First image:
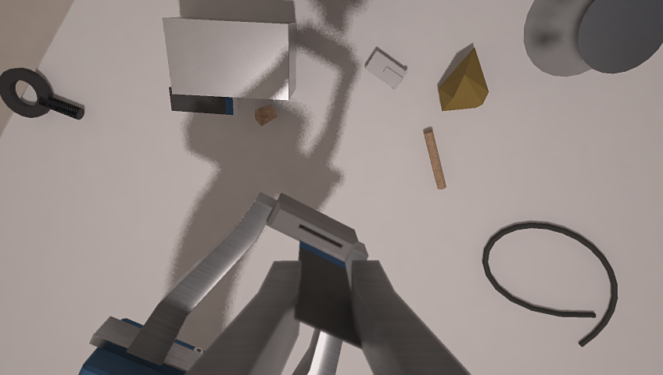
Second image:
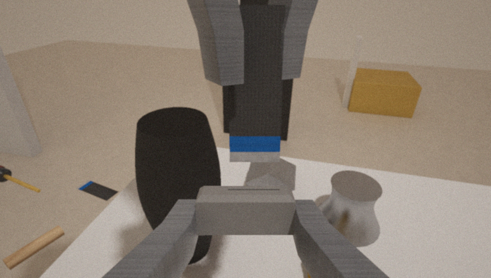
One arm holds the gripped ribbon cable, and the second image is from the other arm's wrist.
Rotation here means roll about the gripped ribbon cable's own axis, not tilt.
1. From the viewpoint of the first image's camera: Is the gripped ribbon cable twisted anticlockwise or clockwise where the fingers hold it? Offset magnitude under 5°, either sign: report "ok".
Clockwise
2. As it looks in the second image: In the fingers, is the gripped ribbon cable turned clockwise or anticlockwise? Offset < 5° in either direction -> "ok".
Clockwise
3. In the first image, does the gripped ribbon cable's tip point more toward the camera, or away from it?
Away
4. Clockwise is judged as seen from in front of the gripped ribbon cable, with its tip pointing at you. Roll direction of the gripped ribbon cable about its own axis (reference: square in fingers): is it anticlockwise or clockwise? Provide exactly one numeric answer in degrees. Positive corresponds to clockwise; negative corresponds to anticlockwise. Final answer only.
-29
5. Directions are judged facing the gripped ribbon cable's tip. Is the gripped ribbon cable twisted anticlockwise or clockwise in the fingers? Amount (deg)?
Anticlockwise, 29°
